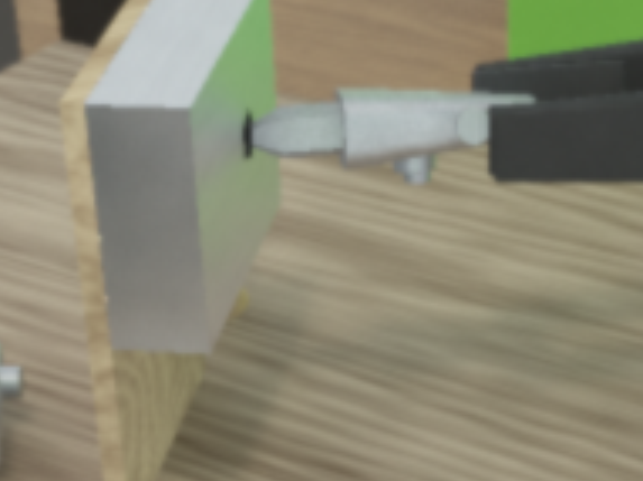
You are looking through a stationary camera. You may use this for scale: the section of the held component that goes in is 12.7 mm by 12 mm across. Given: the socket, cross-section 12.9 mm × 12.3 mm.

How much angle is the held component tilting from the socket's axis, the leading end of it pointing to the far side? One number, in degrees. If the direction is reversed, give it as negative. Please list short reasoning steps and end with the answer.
If it were straight, the held component would be seen about 77° from end-on
It's seen about 92° from end-on
Its rear end leans 92 - 77 = 15° to the far side, so its leading end points to the near side
Answer: -15

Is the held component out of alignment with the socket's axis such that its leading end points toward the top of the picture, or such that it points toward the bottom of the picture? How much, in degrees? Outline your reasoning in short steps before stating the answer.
Leading end at x=252, y=135
50 mm back along its center line: x=456, y=120
If it were straight, that would be at x=455, y=142
The difference has a component of 22.1 px toward the top of the picture
At about 4.25 px/mm, that's 22.1 / 4.25 = 5.2 mm
Its rear end leans asin(5.2 / 50) = 6° that way, so its leading end points toward the bottom of the picture
Answer: Down, 6 deg

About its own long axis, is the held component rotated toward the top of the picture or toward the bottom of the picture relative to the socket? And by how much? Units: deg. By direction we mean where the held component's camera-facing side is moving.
Hard to tell from this view: probably between 22 deg up and 8 deg down. A closer look or another angle would help.
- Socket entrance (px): x=248, y=135
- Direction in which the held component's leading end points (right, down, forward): [-1.00, 0.08, -0.02]

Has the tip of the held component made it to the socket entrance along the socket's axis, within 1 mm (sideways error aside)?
Yes
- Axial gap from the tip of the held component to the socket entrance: 1.0 mm
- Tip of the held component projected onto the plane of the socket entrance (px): x=248, y=135
